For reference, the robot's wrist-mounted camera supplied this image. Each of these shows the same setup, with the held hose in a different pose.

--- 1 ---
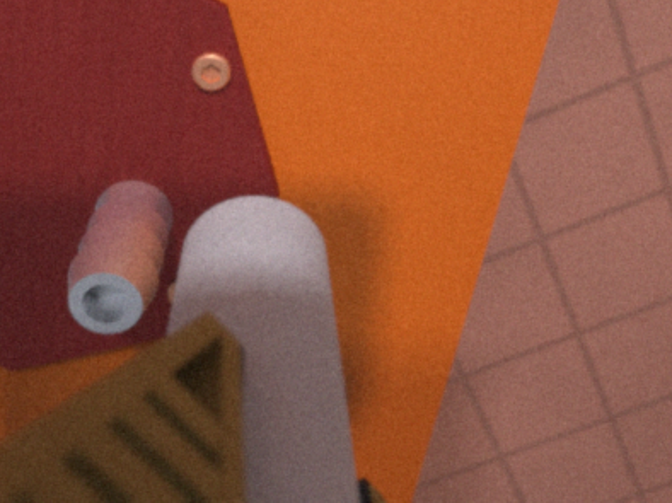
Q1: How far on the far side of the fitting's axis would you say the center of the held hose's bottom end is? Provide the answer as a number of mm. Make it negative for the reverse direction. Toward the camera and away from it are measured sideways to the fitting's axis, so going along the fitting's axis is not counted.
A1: -19.1

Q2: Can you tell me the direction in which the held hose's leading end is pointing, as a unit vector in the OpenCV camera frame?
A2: [-0.03, -0.37, 0.93]

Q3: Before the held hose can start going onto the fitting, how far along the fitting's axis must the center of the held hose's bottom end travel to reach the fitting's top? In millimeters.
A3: 10.7 mm

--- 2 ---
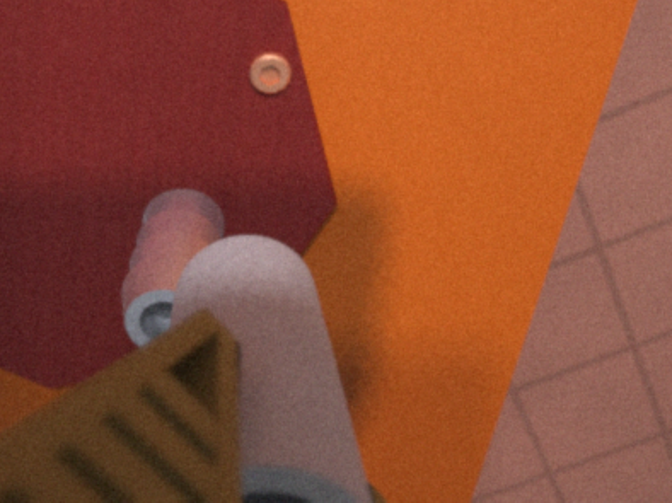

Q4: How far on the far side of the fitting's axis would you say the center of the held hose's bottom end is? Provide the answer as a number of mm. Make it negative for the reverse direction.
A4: -8.0

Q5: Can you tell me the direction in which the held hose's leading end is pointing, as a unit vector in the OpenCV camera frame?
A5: [-0.09, -0.19, 0.98]

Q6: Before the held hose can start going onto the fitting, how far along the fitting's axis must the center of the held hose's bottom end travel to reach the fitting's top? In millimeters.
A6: 4.2 mm

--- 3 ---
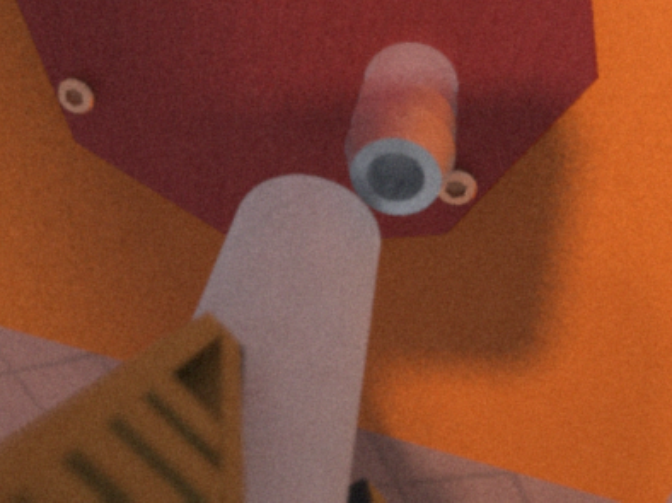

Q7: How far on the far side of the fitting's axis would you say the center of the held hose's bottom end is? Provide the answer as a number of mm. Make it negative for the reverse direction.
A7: 10.4

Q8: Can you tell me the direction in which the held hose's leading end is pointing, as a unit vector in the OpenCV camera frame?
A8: [0.19, -0.48, 0.86]

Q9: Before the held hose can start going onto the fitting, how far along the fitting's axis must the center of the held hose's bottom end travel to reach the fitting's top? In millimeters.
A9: 1.5 mm

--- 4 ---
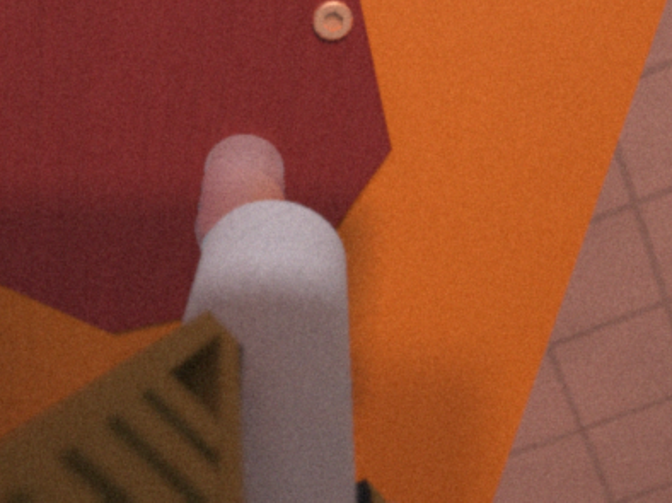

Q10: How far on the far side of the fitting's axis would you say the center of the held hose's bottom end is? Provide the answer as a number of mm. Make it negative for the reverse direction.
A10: -5.5

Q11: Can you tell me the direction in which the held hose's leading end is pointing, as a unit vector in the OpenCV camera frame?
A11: [0.04, -0.35, 0.94]

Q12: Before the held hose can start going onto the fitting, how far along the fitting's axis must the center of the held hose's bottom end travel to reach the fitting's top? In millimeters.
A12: 10.8 mm

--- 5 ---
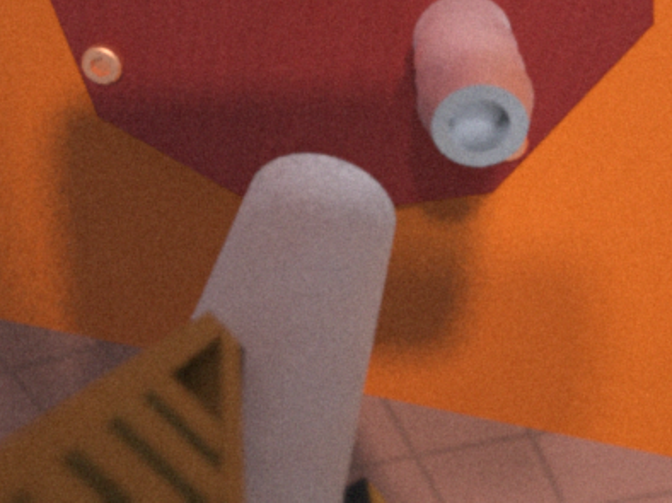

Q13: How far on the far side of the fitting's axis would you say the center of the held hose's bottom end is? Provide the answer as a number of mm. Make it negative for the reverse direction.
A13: 10.6

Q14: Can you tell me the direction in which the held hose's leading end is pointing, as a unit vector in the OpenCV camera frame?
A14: [0.25, -0.58, 0.78]

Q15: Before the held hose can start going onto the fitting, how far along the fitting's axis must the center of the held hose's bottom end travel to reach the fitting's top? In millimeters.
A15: 1.9 mm

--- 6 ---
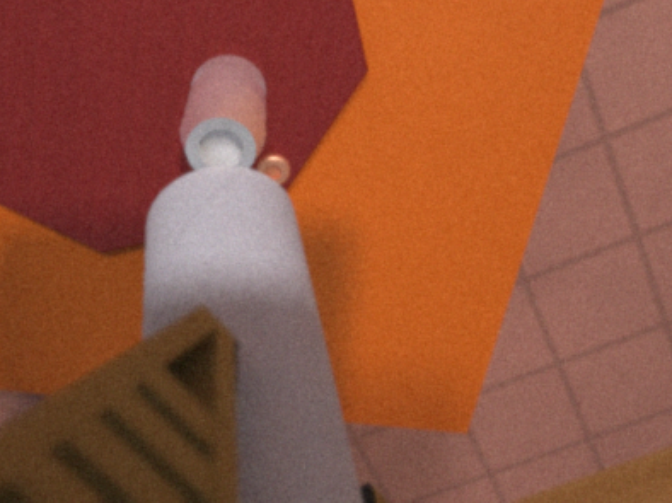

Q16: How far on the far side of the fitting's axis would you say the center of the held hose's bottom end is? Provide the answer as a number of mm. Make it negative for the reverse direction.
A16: -1.2

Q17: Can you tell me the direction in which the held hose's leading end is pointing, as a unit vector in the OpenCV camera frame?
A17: [-0.15, -0.50, 0.85]

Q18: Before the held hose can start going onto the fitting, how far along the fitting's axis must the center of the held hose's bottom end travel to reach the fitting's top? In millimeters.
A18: 23.3 mm

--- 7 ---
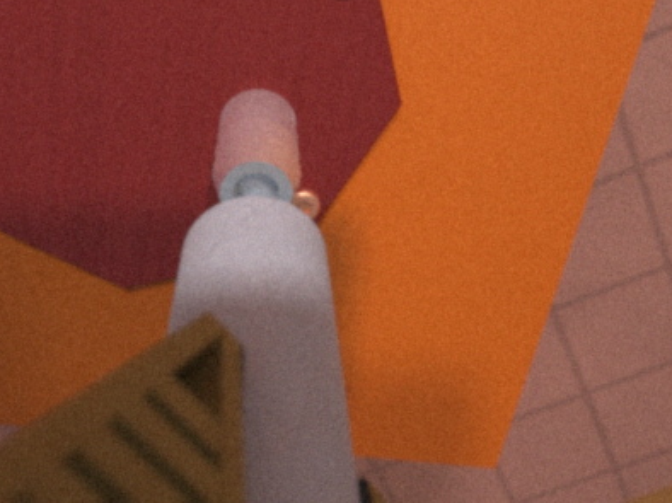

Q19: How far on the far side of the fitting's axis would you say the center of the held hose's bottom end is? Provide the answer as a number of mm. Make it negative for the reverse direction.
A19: 0.0

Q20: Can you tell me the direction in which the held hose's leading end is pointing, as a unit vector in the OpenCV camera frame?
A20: [-0.03, -0.37, 0.93]

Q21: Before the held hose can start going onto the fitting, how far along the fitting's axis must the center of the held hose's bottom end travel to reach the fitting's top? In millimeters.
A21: 16.6 mm

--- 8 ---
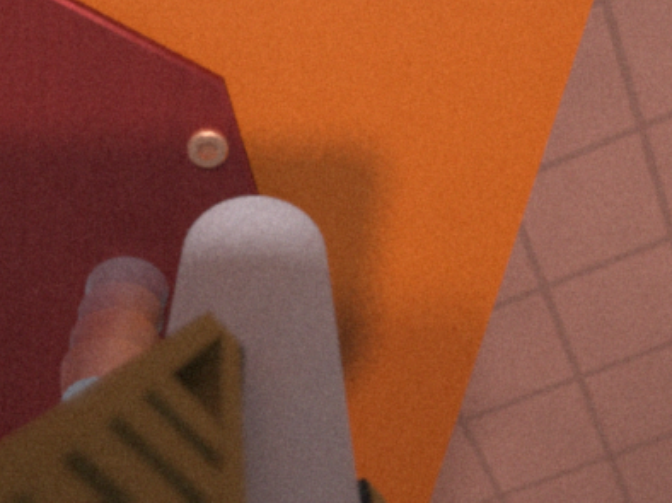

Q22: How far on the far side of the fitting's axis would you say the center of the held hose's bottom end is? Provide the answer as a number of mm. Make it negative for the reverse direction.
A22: -27.5

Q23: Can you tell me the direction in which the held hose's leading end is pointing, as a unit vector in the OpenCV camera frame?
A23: [-0.03, -0.37, 0.93]

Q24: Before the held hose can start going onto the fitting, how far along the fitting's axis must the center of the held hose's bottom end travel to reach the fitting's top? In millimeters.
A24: 0.5 mm
